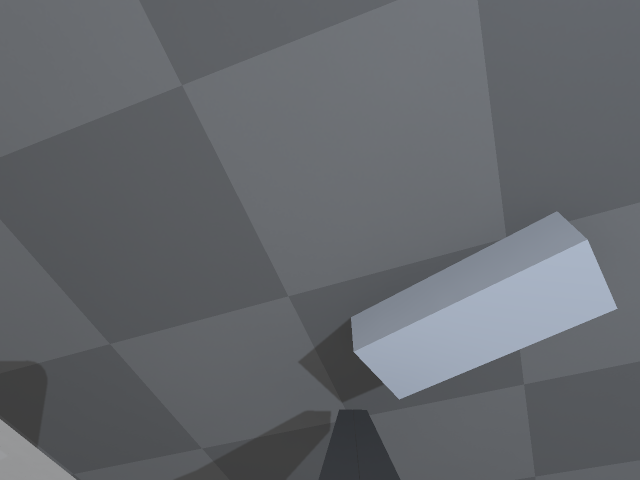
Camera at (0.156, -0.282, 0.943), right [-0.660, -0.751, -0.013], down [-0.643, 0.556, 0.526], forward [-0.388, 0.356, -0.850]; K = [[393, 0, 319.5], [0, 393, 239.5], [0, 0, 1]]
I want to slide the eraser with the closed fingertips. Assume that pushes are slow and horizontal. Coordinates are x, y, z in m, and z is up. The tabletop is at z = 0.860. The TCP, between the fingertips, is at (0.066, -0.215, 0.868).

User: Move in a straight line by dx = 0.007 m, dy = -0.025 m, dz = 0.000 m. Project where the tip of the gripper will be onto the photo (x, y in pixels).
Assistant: (403, 371)

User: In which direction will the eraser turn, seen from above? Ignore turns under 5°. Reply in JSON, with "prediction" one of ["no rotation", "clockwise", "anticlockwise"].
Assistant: {"prediction": "no rotation"}
